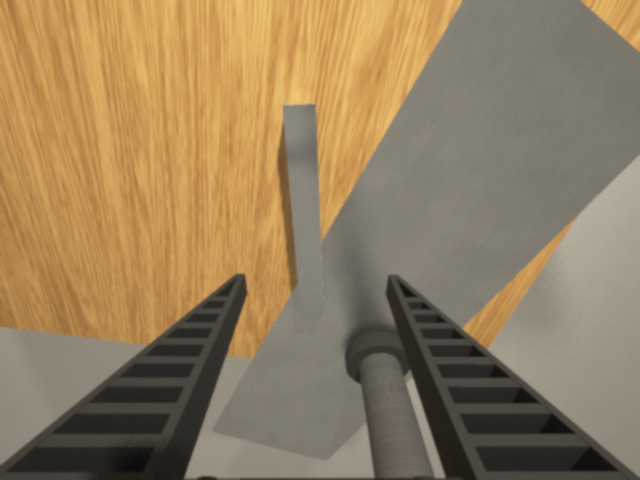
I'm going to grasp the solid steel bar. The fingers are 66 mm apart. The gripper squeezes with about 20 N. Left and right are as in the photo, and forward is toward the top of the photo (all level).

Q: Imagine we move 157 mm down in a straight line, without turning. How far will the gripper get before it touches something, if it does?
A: All the way
